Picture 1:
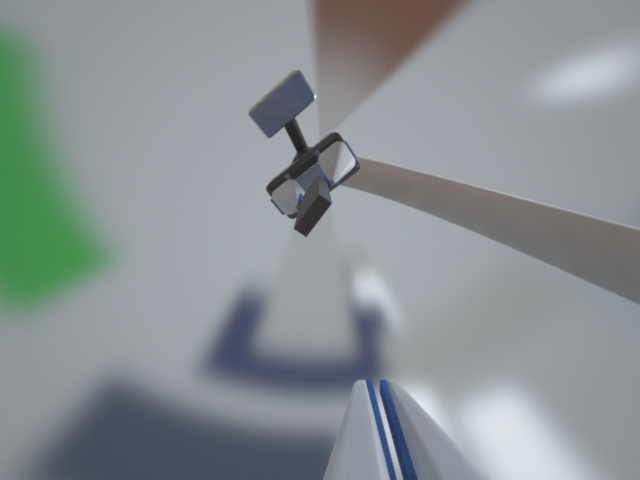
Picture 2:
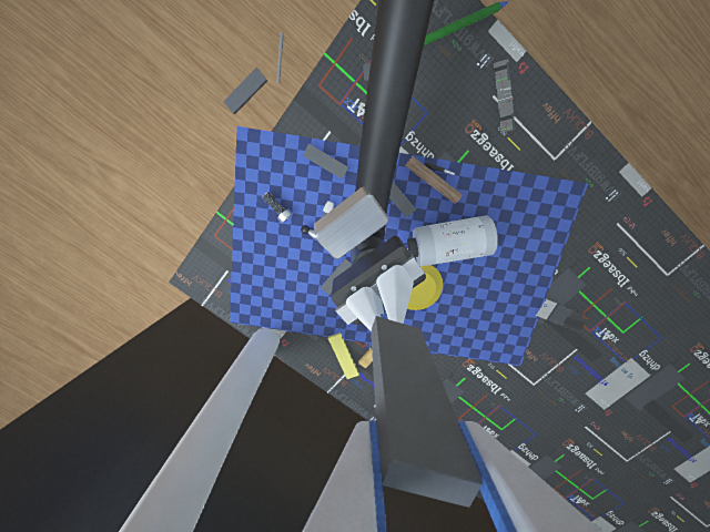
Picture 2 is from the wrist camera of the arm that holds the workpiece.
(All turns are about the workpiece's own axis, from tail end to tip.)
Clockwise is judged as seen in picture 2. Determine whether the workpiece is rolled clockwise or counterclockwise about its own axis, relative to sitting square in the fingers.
clockwise

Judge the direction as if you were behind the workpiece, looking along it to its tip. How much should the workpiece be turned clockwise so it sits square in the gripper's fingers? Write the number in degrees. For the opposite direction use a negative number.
-17

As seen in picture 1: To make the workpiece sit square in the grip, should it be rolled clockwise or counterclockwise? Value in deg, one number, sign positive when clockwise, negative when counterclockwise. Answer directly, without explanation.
17
